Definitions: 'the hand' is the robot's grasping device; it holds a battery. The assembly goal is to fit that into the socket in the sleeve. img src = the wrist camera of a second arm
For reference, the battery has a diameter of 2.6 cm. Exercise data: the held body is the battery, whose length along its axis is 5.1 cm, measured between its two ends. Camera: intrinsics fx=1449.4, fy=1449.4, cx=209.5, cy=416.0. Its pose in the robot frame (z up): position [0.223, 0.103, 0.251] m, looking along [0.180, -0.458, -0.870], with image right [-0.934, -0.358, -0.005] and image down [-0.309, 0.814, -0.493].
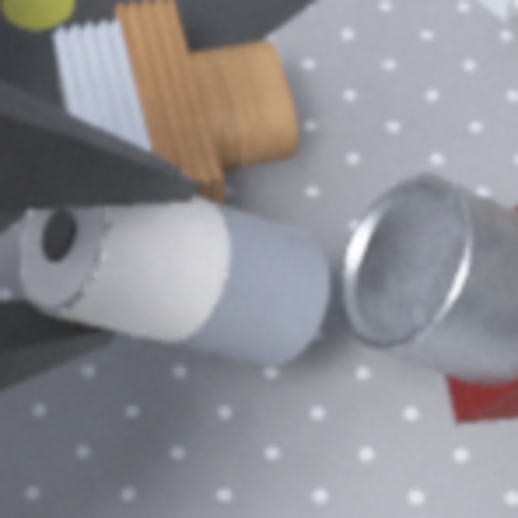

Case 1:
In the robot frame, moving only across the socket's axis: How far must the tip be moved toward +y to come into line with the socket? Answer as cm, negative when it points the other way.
-0.6
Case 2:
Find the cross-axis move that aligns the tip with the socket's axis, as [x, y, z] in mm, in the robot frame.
[-9.5, -6.3, 14.8]
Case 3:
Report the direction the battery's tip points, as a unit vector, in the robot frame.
[-0.64, -0.44, -0.63]
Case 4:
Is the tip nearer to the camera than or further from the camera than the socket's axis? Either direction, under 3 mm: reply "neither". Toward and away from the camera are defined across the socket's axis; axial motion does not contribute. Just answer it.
Further
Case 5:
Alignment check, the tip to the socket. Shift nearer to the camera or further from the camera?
Nearer
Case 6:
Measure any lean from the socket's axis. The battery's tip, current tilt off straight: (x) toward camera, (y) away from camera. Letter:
y
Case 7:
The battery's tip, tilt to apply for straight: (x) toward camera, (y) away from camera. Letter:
x
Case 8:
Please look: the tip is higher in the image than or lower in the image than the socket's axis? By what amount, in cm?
Lower, 1.4 cm
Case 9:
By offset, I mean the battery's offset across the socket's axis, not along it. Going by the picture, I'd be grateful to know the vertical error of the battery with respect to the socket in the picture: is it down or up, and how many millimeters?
Down, 14 mm
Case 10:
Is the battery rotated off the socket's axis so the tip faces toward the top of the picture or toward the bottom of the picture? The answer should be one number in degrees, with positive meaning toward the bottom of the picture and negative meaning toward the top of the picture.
-3.0
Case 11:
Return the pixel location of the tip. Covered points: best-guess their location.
[281, 297]
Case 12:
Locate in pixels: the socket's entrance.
[400, 261]
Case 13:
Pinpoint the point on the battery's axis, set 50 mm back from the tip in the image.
[61, 236]
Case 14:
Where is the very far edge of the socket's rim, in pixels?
[356, 246]
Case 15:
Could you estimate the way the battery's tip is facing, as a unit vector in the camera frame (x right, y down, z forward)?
[0.76, 0.15, 0.63]
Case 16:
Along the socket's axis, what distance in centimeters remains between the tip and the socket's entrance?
1.4 cm
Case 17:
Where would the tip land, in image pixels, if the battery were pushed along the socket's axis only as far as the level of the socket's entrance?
[335, 316]
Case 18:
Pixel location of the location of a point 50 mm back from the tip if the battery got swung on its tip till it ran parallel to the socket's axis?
[54, 216]
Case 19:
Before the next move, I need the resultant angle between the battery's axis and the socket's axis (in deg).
5.9 deg
